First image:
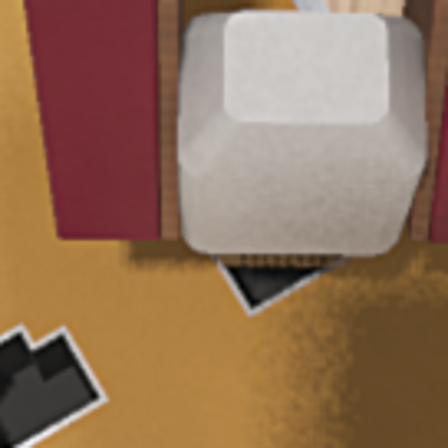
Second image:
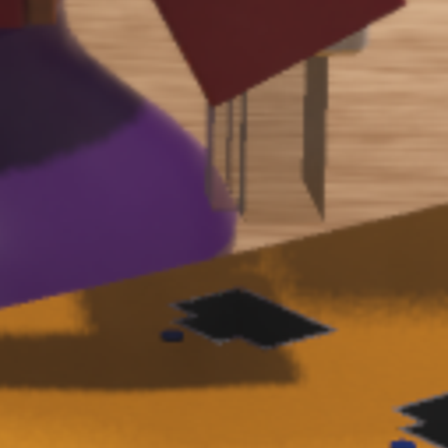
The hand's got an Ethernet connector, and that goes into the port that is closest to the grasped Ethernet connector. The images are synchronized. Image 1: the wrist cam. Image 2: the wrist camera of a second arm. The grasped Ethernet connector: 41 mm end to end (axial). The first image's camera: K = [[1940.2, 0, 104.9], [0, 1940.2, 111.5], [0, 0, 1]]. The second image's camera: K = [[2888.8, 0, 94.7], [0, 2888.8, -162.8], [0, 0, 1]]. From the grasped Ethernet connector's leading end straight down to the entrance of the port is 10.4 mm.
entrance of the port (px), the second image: (252, 318)
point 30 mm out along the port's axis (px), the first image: (302, 145)
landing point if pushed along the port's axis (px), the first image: (277, 261)
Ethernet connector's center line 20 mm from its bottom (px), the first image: (292, 161)

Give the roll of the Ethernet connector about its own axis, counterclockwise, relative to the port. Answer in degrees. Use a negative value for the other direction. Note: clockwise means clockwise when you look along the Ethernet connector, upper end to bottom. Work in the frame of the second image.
-32
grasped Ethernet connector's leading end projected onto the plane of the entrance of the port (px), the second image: (270, 321)
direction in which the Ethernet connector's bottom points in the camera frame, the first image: [0.05, 0.33, 0.94]
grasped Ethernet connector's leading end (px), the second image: (273, 203)
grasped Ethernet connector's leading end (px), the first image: (281, 230)
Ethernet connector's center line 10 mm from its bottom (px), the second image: (276, 88)
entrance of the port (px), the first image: (286, 246)

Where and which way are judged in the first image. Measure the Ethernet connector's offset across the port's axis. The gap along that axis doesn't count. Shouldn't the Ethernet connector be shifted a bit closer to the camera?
No

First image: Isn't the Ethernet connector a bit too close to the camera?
Yes
